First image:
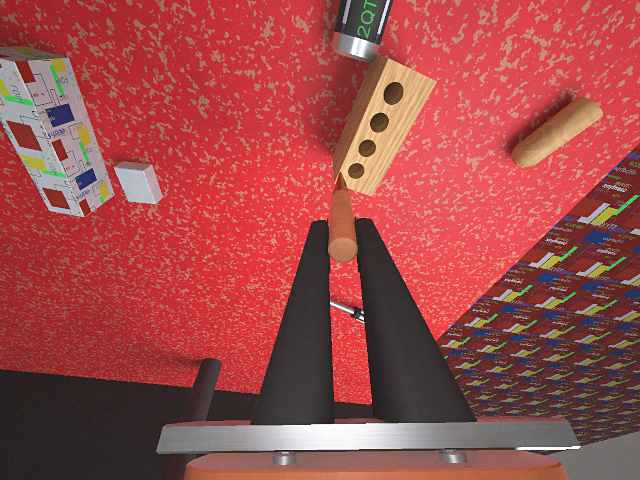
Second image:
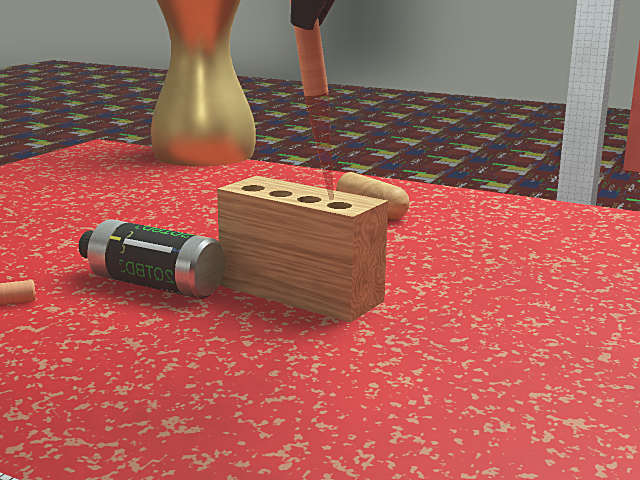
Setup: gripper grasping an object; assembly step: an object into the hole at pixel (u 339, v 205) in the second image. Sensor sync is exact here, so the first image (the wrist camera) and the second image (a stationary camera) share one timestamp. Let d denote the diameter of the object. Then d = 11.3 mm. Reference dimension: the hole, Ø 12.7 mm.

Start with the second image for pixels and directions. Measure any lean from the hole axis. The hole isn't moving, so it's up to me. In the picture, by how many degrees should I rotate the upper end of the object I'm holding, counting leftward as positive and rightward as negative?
-9°
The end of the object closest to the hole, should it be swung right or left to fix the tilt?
It should be swung left.
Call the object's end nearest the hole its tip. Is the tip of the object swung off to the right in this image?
Yes.
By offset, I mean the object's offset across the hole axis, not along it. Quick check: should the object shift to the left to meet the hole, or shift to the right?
It should shift to the right.
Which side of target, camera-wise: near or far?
Near.
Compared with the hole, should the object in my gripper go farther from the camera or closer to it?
It should go farther from the camera.
